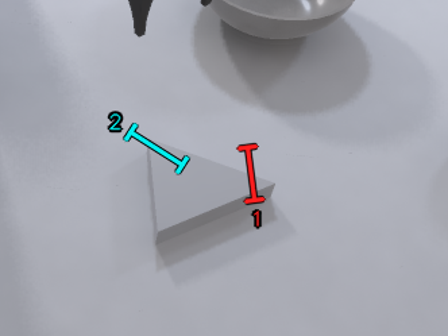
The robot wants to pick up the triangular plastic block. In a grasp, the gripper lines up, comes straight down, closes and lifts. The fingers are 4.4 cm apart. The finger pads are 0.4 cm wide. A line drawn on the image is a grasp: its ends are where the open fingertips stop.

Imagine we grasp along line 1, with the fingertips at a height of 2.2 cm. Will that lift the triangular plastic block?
No.
